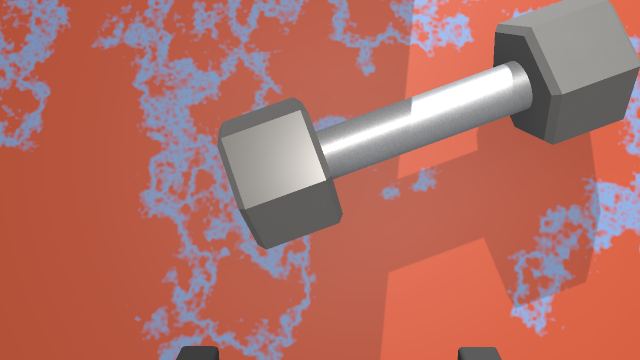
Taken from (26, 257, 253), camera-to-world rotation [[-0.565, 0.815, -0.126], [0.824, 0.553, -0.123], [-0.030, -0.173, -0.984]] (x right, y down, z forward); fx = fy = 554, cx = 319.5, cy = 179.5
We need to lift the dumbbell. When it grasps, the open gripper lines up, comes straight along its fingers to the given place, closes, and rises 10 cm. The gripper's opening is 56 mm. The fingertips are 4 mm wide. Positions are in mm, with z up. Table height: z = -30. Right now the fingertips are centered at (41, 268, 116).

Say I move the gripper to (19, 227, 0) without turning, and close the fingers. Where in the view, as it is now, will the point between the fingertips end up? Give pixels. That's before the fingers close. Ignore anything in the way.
(290, 226)

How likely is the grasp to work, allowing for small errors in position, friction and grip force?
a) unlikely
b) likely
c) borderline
a
